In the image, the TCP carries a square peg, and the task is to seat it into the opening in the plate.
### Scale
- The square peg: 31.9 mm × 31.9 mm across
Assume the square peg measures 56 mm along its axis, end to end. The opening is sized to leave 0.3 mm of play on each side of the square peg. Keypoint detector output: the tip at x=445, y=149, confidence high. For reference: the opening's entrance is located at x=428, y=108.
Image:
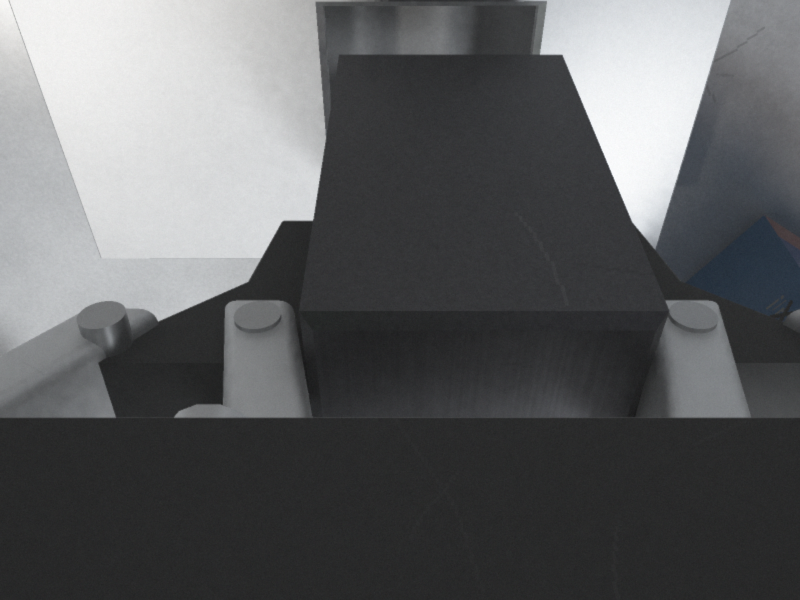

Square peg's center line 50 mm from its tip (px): x=468, y=387
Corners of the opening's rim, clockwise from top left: x=322, y=8, x=539, y=8, x=515, y=191, x=335, y=192
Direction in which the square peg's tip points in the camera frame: [0.00, -0.67, 0.75]
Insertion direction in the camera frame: [0.00, -0.67, 0.75]
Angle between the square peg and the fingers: 6°
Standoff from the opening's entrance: 8.4 mm
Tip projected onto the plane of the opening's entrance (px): x=443, y=123
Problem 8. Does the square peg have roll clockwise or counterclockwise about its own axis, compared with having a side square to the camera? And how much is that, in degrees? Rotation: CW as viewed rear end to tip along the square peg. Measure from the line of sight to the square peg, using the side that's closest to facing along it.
Clockwise, 7°
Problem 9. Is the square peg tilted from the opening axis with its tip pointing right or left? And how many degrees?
0°
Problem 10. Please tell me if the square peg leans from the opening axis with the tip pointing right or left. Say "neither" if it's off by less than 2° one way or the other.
neither
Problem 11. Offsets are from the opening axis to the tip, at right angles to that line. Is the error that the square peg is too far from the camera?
Yes
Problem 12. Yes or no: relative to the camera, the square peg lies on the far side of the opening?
Yes
